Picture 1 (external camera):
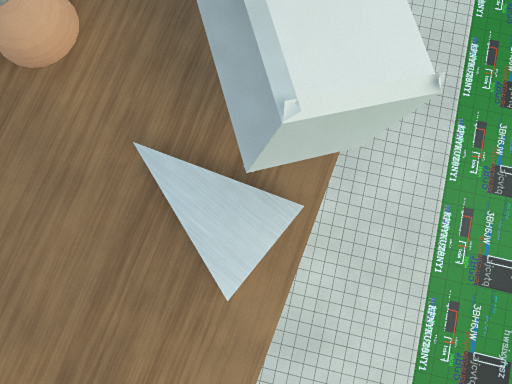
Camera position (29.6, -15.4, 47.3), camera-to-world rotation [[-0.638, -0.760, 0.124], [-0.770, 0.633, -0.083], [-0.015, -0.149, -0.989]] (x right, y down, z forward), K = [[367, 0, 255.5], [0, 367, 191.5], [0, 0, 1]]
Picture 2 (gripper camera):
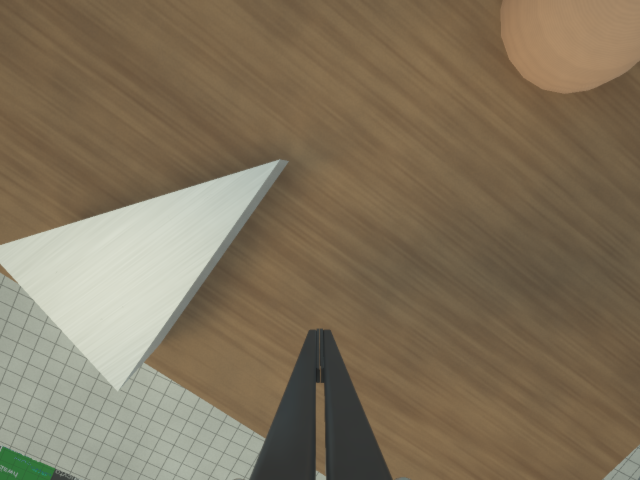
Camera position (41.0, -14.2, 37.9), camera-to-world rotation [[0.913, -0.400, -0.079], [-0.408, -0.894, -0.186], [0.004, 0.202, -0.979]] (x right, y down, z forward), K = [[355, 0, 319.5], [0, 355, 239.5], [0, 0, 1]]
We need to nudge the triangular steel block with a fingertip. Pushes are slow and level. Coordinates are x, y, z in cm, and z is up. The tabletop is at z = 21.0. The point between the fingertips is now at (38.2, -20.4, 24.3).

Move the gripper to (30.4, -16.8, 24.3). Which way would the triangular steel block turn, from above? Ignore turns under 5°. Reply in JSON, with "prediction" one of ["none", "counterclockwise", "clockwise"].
{"prediction": "clockwise"}
